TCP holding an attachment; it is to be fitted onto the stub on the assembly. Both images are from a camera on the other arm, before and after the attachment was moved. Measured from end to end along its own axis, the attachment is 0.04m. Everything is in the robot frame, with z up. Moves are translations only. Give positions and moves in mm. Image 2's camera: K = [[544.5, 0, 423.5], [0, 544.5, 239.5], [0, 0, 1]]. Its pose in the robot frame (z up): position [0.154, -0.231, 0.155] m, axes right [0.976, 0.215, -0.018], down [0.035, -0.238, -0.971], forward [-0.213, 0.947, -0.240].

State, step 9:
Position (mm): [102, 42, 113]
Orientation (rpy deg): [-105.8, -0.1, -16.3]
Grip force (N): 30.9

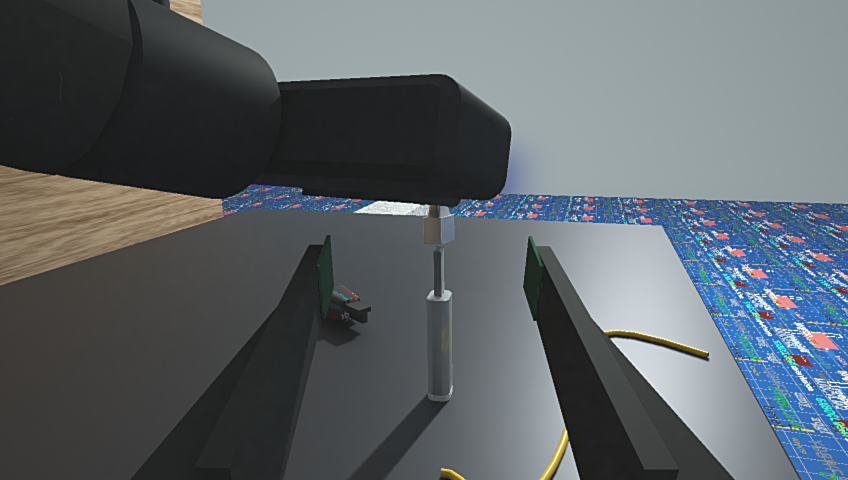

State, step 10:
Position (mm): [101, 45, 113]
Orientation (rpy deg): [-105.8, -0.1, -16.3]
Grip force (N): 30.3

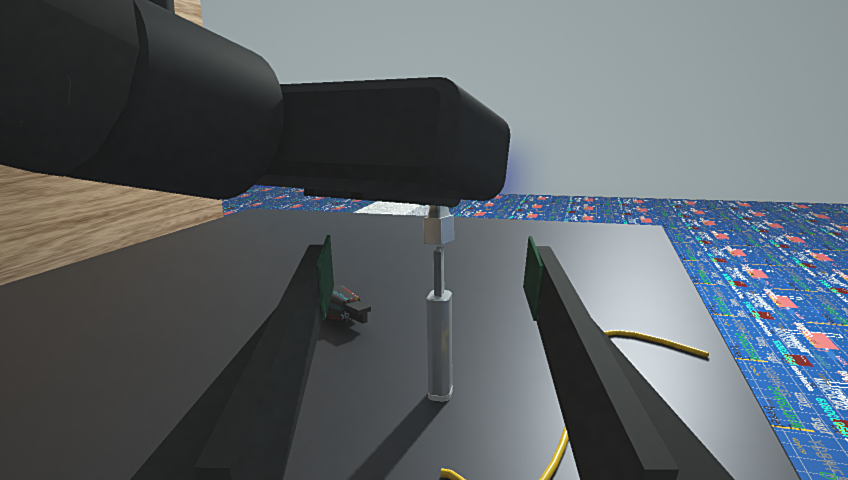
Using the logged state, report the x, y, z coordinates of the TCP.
[101, 45, 113]
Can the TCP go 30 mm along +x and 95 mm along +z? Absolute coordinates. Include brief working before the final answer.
Now at [101, 45, 113]
Move by [30, 0, 95]
x: 101 + 30 = 131
y: 45 + 0 = 45
z: 113 + 95 = 208
Final answer: [131, 45, 208]
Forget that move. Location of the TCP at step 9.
[102, 42, 113]
